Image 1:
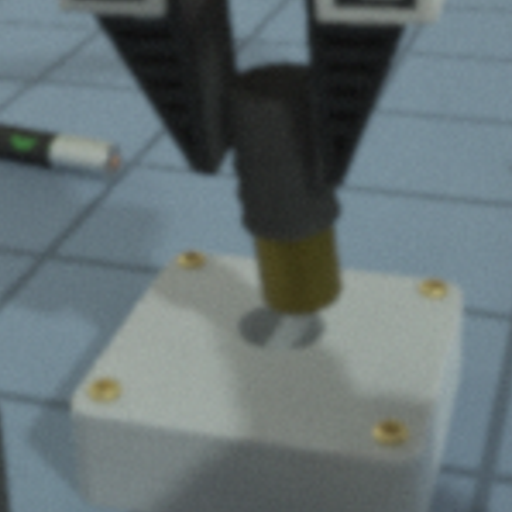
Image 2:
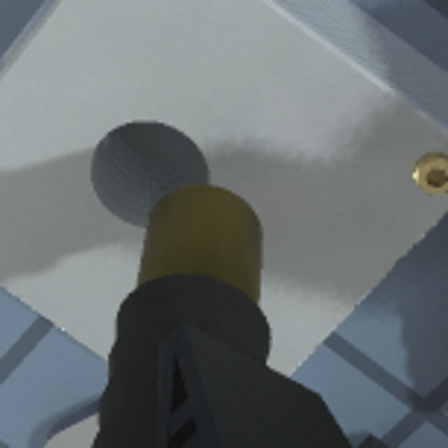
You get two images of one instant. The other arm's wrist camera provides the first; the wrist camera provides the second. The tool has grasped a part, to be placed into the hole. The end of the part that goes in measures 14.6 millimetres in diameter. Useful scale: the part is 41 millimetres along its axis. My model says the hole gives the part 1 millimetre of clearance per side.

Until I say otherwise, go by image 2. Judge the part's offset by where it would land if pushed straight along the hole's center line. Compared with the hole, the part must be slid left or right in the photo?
Left
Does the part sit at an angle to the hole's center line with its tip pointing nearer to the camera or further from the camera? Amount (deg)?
7 degrees nearer
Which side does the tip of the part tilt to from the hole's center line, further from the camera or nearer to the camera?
Nearer
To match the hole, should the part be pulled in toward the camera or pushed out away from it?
Pushed out
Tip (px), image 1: [302, 293]
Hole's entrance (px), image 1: [281, 326]
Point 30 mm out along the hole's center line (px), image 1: [279, 178]
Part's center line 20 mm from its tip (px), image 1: [288, 194]
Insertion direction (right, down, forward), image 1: [0.02, 0.93, 0.37]
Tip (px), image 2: [205, 228]
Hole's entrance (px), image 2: [149, 175]
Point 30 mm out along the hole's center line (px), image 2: [108, 332]
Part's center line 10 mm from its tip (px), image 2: [197, 290]
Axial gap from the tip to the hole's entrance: 11.4 mm
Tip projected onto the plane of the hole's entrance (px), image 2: [213, 176]
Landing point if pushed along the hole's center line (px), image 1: [302, 349]
